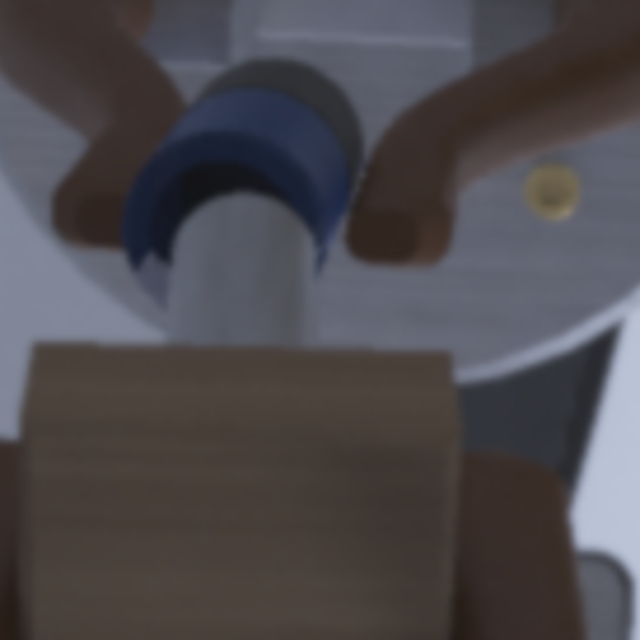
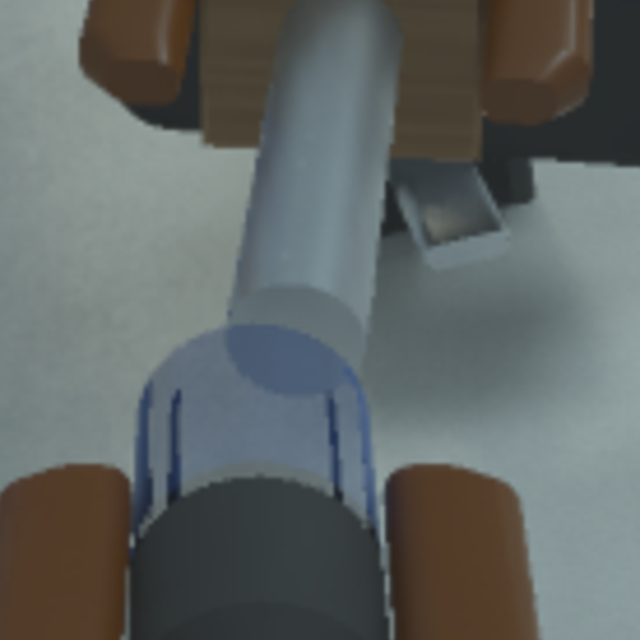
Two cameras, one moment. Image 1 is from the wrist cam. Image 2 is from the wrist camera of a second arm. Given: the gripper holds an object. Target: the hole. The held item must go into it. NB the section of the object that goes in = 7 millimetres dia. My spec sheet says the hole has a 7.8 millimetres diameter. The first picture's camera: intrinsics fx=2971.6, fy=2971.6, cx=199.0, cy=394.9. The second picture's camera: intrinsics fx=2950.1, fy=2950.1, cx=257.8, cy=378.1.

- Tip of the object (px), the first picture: (244, 261)
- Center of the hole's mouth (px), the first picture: (223, 233)
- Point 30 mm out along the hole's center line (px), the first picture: (131, 391)
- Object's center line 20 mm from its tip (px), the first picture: (239, 438)
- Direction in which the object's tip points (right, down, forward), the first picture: [0.02, -0.42, 0.91]
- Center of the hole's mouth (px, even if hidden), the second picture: (253, 421)
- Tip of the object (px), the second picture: (295, 341)
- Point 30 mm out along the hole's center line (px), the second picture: (245, 144)
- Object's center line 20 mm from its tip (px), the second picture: (329, 118)
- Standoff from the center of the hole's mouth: 9.1 mm
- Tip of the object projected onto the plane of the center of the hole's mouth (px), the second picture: (299, 436)
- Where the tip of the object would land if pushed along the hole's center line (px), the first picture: (265, 220)
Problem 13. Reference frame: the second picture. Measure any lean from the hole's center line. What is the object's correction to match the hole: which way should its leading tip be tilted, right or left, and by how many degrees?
Right, 7.0 degrees
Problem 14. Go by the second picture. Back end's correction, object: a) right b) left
b
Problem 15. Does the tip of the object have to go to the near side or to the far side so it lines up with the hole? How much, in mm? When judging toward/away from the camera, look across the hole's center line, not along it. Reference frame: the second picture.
Near side, 0.9 mm
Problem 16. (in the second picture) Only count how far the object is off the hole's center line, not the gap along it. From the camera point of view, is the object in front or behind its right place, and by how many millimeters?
Behind, 0.9 mm
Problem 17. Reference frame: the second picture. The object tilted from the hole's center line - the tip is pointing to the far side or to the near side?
Far side
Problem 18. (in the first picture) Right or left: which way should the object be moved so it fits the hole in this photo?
left
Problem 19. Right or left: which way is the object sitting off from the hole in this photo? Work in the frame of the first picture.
right
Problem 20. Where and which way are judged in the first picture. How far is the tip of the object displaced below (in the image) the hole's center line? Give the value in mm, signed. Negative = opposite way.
-0.8
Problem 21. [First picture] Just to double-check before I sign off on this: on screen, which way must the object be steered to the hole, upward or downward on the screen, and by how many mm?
Downward, 0.8 mm
